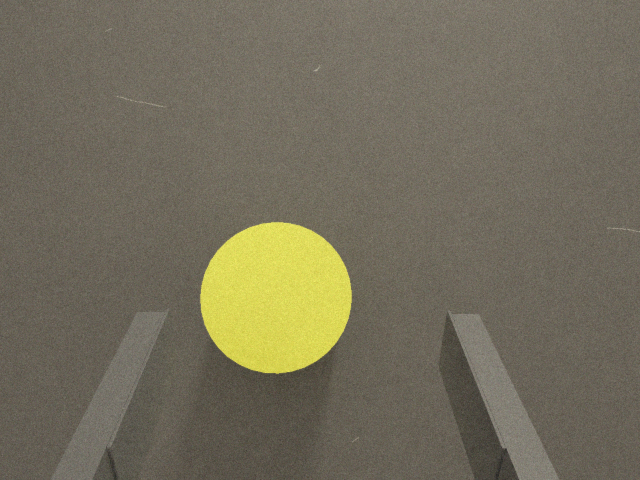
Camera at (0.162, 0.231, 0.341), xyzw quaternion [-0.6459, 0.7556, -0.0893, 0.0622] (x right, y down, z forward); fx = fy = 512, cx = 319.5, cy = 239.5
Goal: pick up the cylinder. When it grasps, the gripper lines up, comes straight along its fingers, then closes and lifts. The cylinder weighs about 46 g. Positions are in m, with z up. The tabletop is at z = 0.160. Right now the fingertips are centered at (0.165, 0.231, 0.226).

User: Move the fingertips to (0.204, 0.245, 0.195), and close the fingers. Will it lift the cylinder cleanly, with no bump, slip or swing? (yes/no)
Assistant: no

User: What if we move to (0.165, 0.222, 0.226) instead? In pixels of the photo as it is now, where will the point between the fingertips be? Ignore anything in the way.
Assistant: (350, 335)

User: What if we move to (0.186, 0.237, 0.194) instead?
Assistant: (275, 274)

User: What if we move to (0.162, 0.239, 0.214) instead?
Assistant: (275, 358)

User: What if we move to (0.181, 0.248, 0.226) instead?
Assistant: (222, 281)

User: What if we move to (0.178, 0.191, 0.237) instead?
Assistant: (487, 248)

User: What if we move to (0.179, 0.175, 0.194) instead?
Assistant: (488, 265)
